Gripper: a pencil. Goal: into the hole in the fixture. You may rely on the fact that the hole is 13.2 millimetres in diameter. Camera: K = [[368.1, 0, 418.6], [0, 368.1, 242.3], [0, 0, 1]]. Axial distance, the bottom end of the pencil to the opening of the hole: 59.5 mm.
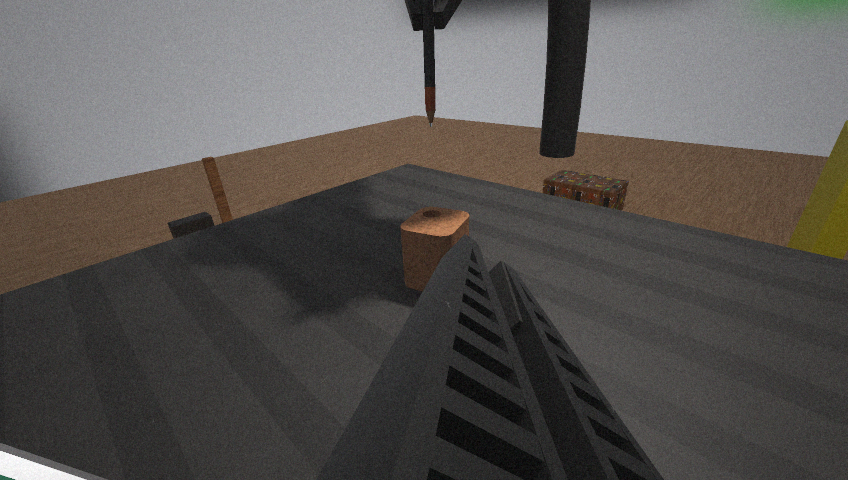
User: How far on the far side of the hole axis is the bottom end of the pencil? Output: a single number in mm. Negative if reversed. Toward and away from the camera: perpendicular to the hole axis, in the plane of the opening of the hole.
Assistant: 0.5
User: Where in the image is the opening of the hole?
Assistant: [432, 213]
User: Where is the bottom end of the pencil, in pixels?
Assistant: [431, 126]
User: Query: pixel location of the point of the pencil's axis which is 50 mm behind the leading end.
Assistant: [428, 36]
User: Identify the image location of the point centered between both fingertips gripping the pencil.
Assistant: [427, 21]
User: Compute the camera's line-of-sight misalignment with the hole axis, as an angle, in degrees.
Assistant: 66.9°
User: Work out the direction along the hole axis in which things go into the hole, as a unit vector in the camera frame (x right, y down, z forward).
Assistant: [0.05, 0.89, 0.46]
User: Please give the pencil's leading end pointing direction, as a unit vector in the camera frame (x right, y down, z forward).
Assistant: [0.04, 0.89, 0.46]
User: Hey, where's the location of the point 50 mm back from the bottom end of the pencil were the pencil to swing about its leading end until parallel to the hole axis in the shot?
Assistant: [428, 36]
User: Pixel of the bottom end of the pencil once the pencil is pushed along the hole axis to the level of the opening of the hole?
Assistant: [433, 213]
